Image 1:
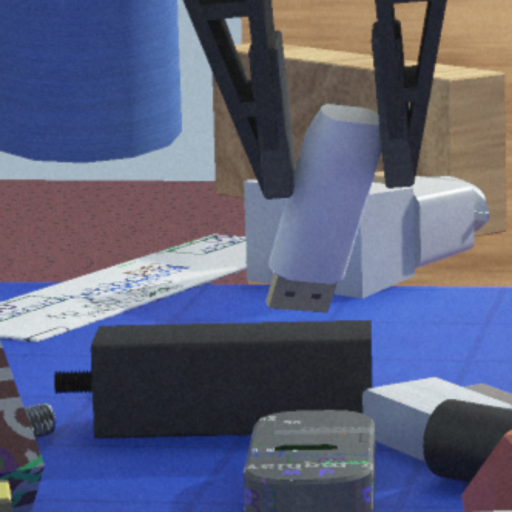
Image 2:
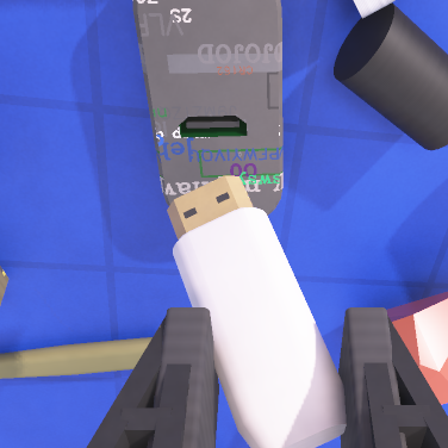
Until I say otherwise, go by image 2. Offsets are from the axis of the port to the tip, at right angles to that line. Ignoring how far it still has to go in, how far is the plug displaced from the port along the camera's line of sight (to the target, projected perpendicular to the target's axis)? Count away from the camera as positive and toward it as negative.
-3.8 mm
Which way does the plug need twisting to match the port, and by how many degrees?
Clockwise, 19°
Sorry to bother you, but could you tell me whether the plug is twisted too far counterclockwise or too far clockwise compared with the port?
Counterclockwise
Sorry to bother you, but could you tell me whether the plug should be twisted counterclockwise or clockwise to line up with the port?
Clockwise
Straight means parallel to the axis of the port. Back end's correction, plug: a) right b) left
b
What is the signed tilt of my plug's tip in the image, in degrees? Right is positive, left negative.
-18°
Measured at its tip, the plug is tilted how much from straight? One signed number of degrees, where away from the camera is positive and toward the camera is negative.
-17°
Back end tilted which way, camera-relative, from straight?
Away from the camera.
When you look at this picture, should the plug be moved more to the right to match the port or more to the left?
right
